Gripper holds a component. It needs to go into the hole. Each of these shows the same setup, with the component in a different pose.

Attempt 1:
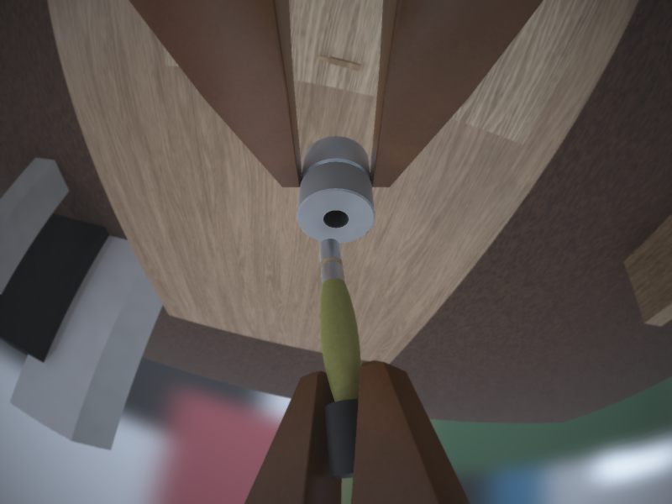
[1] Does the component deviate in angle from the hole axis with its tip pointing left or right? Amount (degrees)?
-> left, 5°
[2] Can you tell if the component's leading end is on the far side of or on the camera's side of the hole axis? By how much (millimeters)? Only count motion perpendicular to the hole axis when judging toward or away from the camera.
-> far side, 5.6 mm
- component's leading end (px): (329, 245)
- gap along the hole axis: 3.6 mm

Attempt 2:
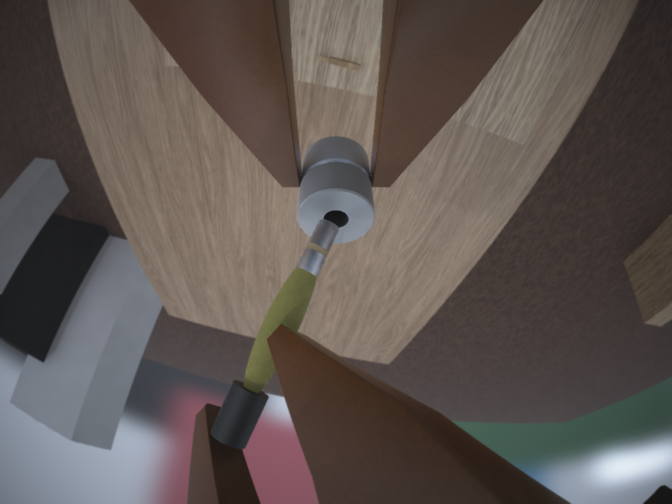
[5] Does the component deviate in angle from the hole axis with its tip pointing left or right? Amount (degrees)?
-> right, 24°
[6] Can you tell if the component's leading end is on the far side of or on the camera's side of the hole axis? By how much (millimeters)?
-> camera's side, 2.3 mm
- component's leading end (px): (329, 225)
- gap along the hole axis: 4.0 mm

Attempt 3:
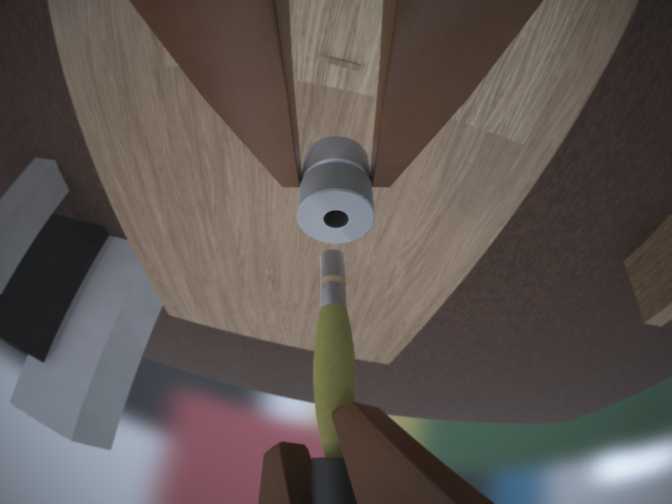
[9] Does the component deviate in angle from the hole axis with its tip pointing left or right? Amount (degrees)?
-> left, 1°
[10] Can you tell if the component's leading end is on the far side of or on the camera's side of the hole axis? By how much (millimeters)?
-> camera's side, 2.2 mm
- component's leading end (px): (332, 255)
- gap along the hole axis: 12.9 mm

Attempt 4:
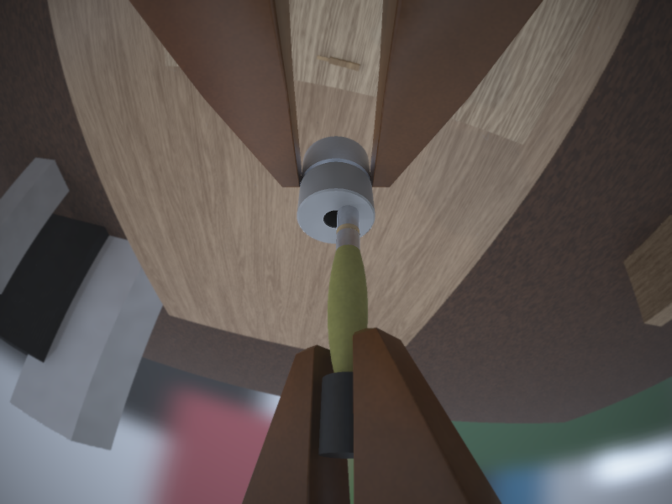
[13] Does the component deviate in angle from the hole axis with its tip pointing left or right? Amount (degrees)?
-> right, 1°
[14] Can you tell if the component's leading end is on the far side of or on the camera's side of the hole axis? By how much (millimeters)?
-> camera's side, 2.3 mm
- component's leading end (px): (348, 213)
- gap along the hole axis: 0.3 mm

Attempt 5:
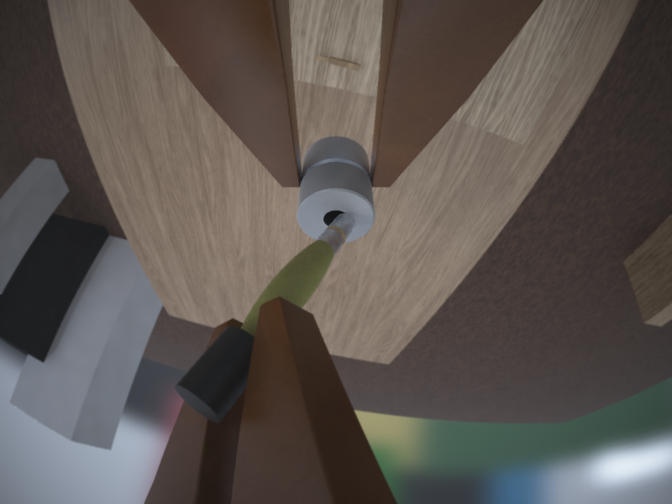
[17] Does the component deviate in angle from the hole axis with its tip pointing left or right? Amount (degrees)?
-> right, 24°
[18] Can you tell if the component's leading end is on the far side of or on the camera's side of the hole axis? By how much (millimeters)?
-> camera's side, 0.2 mm
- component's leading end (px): (346, 222)
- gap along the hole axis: 1.3 mm

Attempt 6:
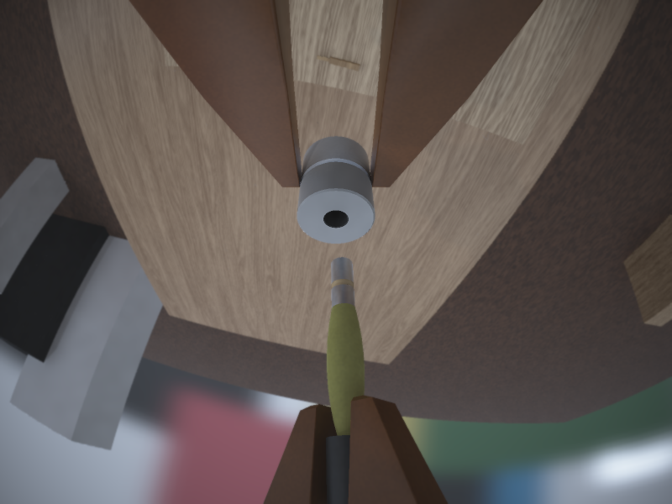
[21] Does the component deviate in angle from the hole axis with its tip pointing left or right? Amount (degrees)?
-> left, 1°
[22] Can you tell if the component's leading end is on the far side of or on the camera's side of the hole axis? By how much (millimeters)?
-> far side, 6.4 mm
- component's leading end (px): (341, 263)
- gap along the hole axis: 8.5 mm

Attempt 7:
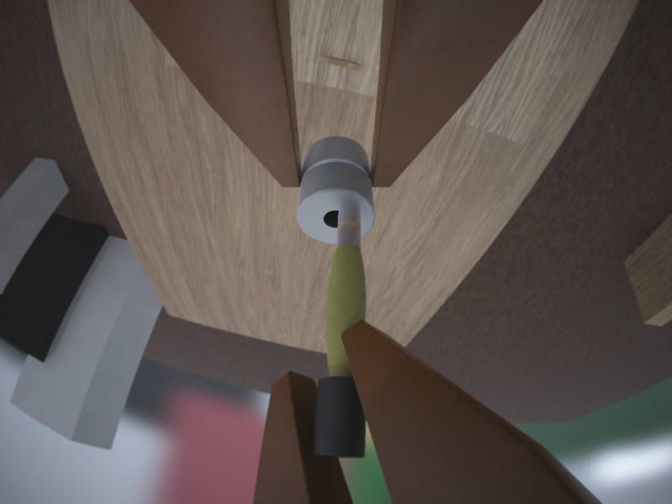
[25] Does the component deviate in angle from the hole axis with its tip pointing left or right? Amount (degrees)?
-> right, 3°
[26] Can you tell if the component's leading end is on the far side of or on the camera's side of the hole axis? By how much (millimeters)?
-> camera's side, 4.0 mm
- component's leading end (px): (349, 207)
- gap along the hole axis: 0.3 mm

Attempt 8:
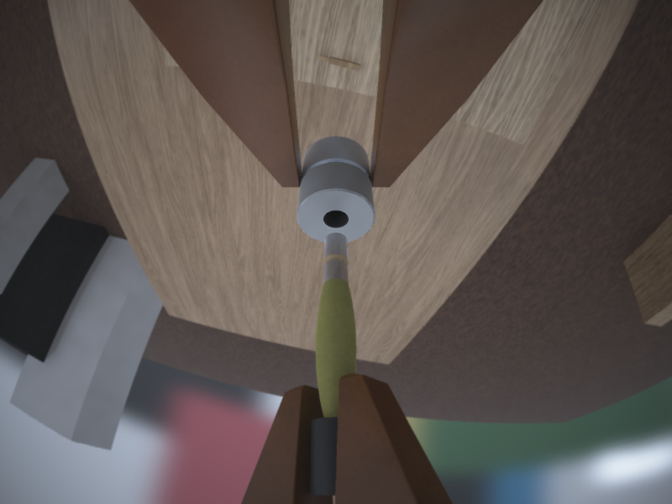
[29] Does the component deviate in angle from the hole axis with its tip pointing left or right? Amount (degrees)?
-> 0°
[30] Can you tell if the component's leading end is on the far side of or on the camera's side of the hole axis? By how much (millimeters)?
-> 0.0 mm
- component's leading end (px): (336, 239)
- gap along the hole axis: 6.6 mm
